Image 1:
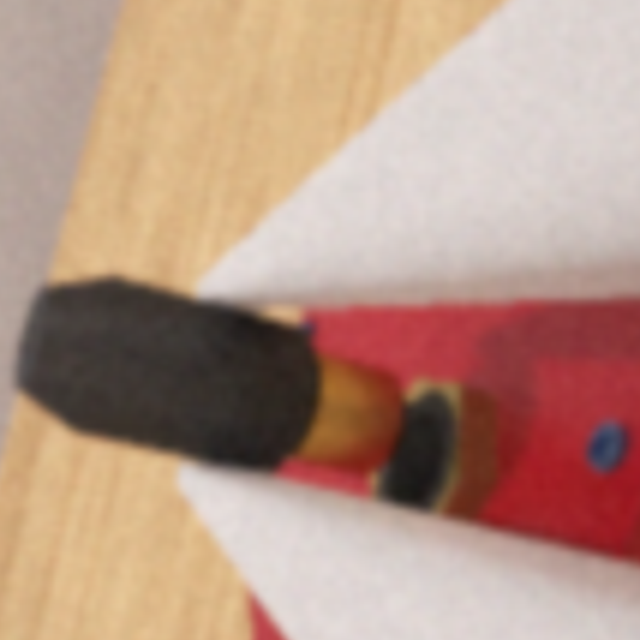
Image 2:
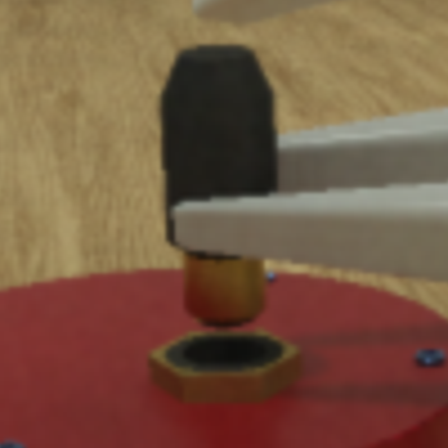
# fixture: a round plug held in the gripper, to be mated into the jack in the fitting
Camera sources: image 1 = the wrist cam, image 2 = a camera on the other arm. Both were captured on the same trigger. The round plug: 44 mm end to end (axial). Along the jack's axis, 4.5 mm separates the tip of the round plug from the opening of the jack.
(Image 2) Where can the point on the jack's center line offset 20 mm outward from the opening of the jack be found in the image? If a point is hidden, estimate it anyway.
[219, 231]
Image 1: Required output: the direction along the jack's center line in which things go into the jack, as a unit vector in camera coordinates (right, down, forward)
[0.89, 0.28, 0.37]
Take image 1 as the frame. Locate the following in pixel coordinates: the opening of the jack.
[413, 466]
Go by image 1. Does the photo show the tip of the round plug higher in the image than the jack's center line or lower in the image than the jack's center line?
higher
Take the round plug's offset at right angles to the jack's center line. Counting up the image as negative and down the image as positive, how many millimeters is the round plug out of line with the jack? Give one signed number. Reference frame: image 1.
-3.7 mm
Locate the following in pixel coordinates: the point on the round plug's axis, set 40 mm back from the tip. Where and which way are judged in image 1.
[63, 346]
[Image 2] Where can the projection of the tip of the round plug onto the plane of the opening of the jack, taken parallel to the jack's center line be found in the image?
[227, 344]
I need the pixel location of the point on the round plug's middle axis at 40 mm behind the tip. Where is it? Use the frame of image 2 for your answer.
[216, 74]
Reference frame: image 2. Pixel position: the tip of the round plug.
[226, 318]
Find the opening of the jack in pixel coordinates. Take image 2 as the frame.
[224, 352]
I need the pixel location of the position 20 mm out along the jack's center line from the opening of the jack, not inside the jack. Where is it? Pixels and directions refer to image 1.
[262, 421]
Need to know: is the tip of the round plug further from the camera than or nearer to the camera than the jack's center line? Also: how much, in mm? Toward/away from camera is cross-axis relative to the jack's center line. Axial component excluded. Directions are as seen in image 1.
0.0 mm
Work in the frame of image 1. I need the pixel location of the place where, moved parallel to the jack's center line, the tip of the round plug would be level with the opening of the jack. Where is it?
[423, 437]
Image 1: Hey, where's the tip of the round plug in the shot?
[390, 427]
